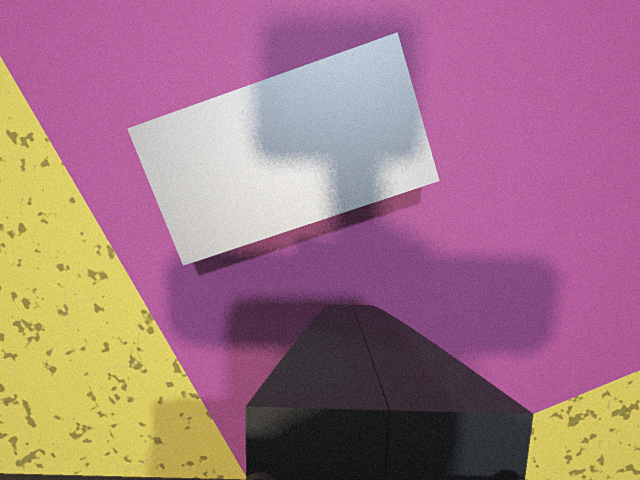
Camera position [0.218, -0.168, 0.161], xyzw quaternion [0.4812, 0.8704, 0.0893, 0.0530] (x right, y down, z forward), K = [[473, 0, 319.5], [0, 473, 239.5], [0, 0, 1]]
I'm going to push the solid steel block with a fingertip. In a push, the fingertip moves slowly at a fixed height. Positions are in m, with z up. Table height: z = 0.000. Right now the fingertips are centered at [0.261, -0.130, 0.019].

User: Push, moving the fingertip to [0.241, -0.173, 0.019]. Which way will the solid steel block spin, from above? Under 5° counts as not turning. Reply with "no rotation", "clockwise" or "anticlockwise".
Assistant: clockwise

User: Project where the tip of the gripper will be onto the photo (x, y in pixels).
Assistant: [267, 198]

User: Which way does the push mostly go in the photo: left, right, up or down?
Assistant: up

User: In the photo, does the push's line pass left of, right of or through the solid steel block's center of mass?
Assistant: Left of it

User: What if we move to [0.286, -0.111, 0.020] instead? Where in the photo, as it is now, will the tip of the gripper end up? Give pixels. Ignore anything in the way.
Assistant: [358, 413]
